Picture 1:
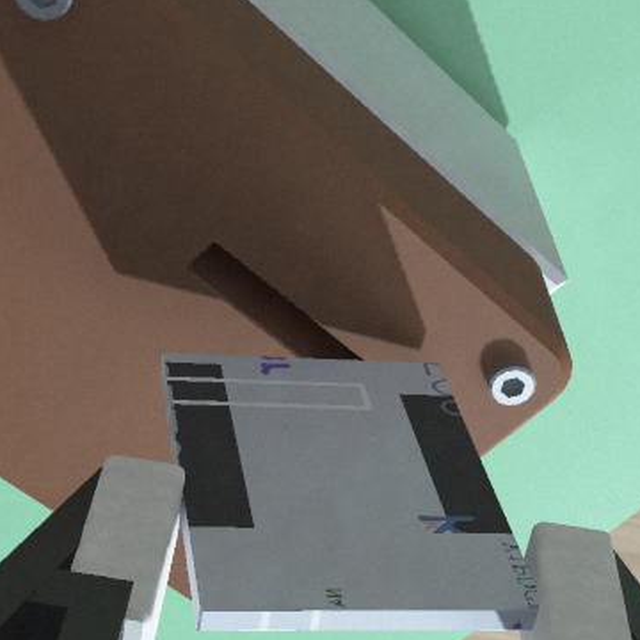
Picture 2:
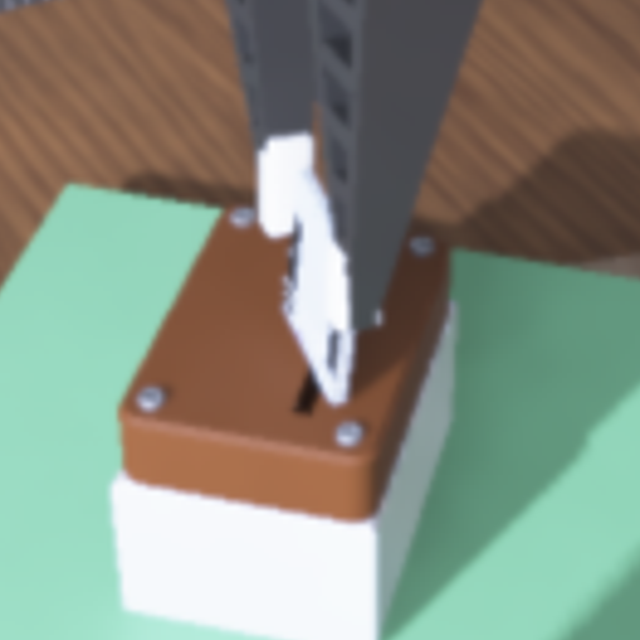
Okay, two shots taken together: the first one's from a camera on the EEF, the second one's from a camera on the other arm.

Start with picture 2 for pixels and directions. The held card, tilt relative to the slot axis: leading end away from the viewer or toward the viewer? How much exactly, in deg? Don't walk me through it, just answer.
Away, 4°

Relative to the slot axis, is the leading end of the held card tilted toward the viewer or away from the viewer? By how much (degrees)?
Away, 4°

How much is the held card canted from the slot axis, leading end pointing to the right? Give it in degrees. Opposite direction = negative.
-5

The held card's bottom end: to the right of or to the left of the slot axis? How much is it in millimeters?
Left, 1.3 mm

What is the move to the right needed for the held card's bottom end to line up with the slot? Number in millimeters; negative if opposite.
1.3

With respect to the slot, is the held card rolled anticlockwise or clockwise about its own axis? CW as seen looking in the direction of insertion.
Anticlockwise

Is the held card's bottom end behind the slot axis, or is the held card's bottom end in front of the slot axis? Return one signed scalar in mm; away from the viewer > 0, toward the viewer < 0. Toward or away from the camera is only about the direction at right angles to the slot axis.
0.2

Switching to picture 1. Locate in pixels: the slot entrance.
(309, 341)

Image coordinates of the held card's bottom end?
(301, 367)

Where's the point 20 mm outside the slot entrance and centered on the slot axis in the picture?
(323, 490)

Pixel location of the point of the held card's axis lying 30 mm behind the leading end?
(369, 600)

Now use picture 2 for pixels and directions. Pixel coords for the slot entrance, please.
(321, 365)

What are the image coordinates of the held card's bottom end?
(313, 354)

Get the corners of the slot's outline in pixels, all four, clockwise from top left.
(331, 318), (349, 321), (310, 415), (291, 411)

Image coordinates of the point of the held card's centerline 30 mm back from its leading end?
(327, 224)

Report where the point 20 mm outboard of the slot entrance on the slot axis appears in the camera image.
(320, 275)

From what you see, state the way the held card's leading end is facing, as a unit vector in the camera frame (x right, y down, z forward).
[-0.14, 0.69, 0.71]

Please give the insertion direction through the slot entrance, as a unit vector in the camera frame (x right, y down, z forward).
[-0.05, 0.75, 0.66]

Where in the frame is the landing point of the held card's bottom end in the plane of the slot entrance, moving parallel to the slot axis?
(313, 364)

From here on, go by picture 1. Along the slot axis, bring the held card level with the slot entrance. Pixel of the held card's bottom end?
(300, 352)

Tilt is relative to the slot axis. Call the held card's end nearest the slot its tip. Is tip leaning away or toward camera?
away

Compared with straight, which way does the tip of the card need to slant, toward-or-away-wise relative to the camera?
Toward the camera

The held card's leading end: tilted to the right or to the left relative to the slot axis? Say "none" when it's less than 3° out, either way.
Left

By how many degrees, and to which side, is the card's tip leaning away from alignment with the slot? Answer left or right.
6 degrees, left
